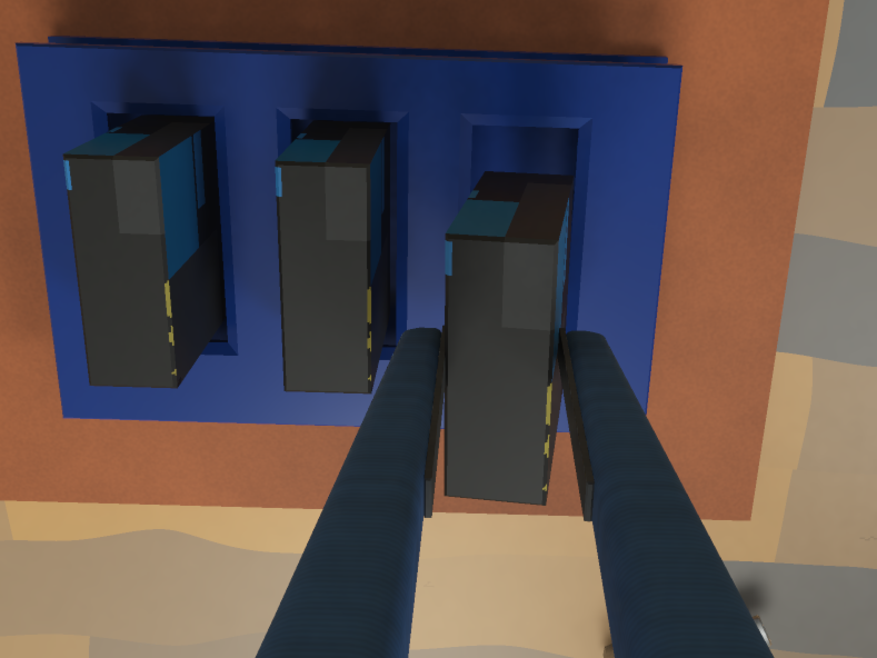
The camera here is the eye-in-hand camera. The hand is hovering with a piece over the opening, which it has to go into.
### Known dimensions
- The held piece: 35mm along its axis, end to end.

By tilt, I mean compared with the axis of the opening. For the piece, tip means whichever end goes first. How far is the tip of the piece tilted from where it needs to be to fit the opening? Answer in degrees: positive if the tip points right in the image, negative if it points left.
+8.5°

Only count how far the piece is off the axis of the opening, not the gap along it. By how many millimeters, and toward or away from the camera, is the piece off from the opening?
2.5 mm away from the camera.

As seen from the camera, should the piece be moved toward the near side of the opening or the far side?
near

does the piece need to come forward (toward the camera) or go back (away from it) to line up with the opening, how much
forward, 2.5 mm
